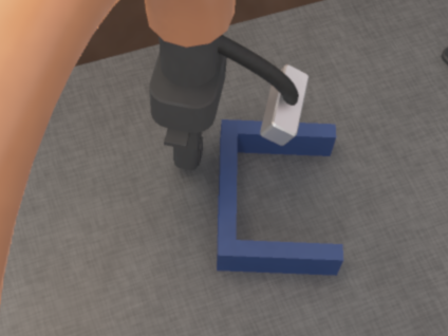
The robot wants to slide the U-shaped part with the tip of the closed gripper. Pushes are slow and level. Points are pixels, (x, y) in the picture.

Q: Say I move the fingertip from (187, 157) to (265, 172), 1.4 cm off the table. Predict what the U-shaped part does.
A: It slides, and turns clockwise by about 25° (seen from above).
